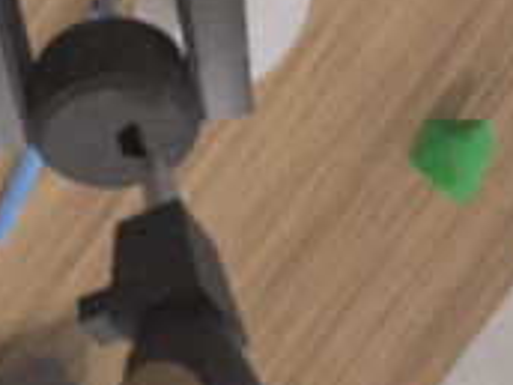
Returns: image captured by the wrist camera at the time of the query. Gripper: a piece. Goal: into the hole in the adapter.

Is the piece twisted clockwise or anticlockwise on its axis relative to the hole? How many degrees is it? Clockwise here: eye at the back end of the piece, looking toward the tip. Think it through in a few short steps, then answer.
Across its tip, its midline runs from (147, 172) to (165, 164)
Matched to the hole, that would run from (146, 170) to (166, 166)
So it's rolled about 15° anticlockwise
So: Anticlockwise, 15°

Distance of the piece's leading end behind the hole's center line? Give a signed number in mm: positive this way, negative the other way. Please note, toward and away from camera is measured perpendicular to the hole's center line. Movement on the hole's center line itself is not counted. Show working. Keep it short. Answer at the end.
Tip at (156, 168), hole at (130, 143)
Gap along the axis ≈ 10.9 mm
Pushed straight in, it lands at (147, 114)
Its miss has a component of 26.0 px toward the viewer
Scale that way ≈ 4.0 px/mm
Offset = 26.0 / 4.0 = 6.5 mm
So: -6.5

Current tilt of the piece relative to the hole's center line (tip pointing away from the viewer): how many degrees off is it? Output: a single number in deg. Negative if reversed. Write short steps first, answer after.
Tip at (156, 168)
30 mm back along its center line: (184, 362)
If it were straight, that would be at (189, 372)
The difference has a component of 10.0 px toward the viewer
At about 4.14 px/mm, that's 10.0 / 4.14 = 2.4 mm
Its back end leans asin(2.4 / 30) = 5° that way, so its tip points away from the viewer
So: 5

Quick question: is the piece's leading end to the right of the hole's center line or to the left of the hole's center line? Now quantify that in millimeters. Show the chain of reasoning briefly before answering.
Tip at (156, 168), hole at (130, 143)
Gap along the axis ≈ 10.9 mm
Pushed straight in, it lands at (147, 114)
Its miss has a component of 20.7 px to the right
Scale that way ≈ 5.9 px/mm
Offset = 20.7 / 5.9 = 3.5 mm
So: Right, 3.5 mm
